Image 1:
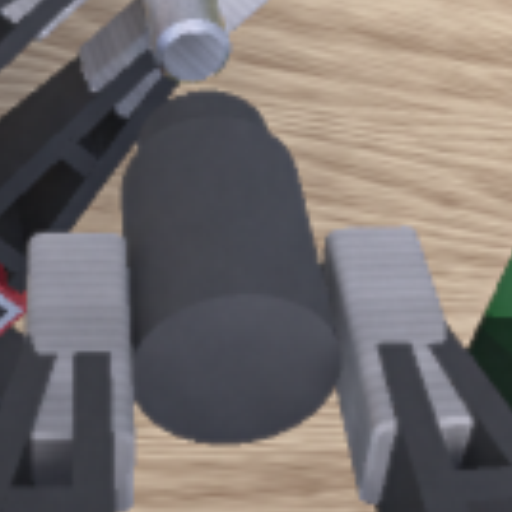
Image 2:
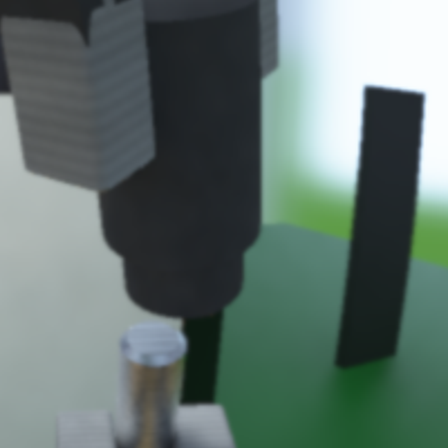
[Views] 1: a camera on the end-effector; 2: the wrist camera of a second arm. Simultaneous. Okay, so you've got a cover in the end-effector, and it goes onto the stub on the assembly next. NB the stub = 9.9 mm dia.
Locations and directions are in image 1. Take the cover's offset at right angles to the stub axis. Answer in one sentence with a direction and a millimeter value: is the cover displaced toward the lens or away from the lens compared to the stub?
It is displaced 4.2 mm away from the lens.

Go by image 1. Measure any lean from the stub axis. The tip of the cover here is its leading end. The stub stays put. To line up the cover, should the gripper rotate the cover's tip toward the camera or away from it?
Rotate the tip 6° toward the camera.

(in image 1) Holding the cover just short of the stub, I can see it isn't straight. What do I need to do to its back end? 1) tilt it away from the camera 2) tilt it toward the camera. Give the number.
1
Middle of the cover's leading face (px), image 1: (203, 145)
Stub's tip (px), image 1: (193, 56)
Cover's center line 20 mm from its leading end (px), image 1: (218, 250)
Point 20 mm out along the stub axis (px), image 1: (216, 159)
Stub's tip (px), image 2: (153, 337)
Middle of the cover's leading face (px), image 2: (184, 282)
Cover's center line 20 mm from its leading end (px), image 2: (177, 148)
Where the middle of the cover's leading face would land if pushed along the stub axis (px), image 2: (177, 350)
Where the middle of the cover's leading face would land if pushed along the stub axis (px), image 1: (190, 84)
